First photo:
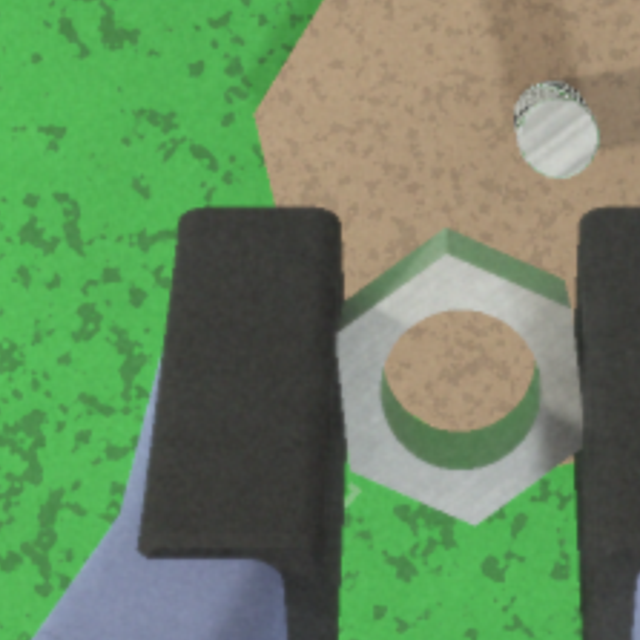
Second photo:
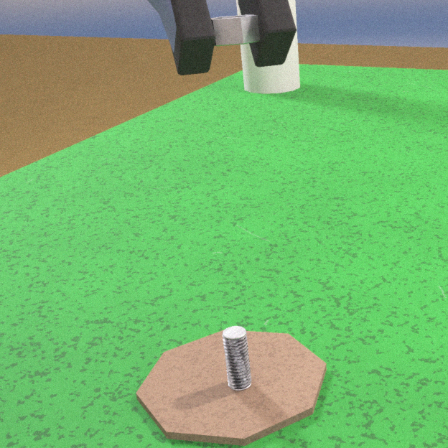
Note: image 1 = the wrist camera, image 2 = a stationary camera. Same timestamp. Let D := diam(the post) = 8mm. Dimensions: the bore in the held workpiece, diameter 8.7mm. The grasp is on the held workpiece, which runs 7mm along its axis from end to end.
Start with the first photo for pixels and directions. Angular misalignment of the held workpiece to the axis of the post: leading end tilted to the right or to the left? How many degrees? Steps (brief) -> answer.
Leading end at (459, 355)
10 mm back along its center line: (461, 407)
If it were straight, that would be at (459, 392)
The difference has a component of 2.2 px to the right
At about 19.0 px/mm, that's 2.2 / 19.0 = 0.1 mm
Its tail end leans asin(0.1 / 10) = 1° that way, so its leading end points to the left
Answer: 1 degree left

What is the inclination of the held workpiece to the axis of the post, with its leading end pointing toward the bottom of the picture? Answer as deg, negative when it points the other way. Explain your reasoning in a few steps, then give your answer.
Leading end at (459, 355)
10 mm back along its center line: (461, 407)
If it were straight, that would be at (459, 392)
The difference has a component of 15.9 px toward the bottom of the picture
At about 19.36 px/mm, that's 15.9 / 19.36 = 0.8 mm
Its tail end leans asin(0.8 / 10) = 5° that way, so its leading end points toward the top of the picture
Answer: -5

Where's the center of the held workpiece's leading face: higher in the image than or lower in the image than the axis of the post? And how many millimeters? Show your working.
Leading end at (459, 355), post at (559, 138)
Gap along the axis ≈ 89.0 mm
Pushed straight on, it lands at (459, 172)
Its miss has a component of 34.8 px toward the bottom of the picture
Scale that way ≈ 10.59 px/mm
Offset = 34.8 / 10.59 = 3.3 mm
Answer: 3.3 mm lower

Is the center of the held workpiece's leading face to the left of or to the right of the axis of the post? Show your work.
Leading end at (459, 355), post at (559, 138)
Gap along the axis ≈ 89.0 mm
Pushed straight on, it lands at (459, 172)
Its miss has a component of 99.4 px to the left
Scale that way ≈ 10.45 px/mm
Offset = 99.4 / 10.45 = 9.5 mm
Answer: left

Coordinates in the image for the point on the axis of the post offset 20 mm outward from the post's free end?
(568, 161)

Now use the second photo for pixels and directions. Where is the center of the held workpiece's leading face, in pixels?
(234, 43)

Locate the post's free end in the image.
(234, 331)

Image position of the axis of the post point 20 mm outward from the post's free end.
(228, 277)

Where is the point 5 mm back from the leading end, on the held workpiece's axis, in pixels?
(231, 24)

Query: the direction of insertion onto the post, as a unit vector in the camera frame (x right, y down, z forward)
[0.03, 0.89, 0.45]

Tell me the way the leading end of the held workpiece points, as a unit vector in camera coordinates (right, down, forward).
[0.07, 0.92, 0.39]

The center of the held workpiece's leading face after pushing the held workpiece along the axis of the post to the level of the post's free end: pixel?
(259, 320)
